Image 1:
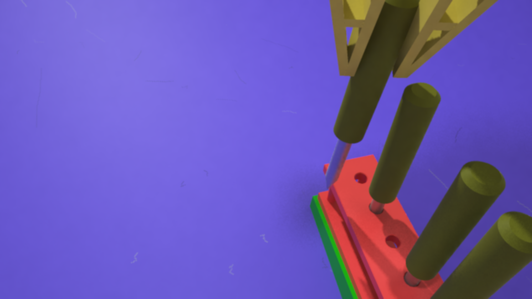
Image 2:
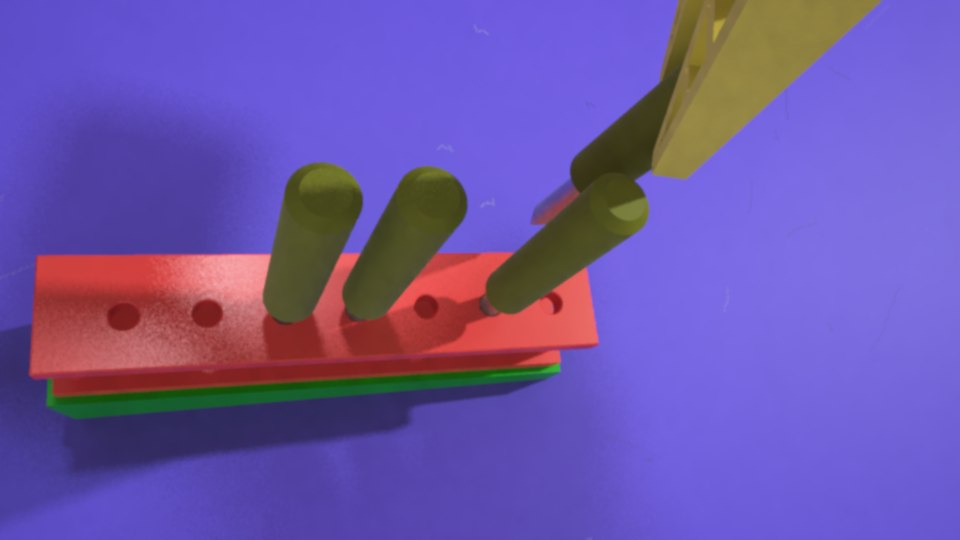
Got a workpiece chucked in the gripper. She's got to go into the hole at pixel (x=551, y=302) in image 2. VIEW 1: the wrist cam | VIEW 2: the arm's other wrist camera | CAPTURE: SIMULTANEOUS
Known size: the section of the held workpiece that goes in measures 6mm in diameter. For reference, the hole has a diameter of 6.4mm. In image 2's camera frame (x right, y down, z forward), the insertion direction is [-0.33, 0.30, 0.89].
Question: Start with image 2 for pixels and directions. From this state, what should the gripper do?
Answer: Swing the workpiece's tail end 5° toward the top of the picture, pivoting on its tip. Move the workpiece 8 mm to the right and 20 mm toward the bottom of the picture. Then push it straight in.
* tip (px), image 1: [327, 188]
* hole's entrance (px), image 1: [361, 178]
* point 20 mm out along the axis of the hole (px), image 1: [369, 152]
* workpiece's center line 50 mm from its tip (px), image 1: [356, 111]
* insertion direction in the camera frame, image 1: [-0.02, 0.64, 0.76]
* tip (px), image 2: [531, 223]
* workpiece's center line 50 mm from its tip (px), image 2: [618, 157]
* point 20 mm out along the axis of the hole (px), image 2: [583, 281]
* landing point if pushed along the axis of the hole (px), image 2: [522, 231]
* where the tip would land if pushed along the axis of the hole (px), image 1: [325, 196]
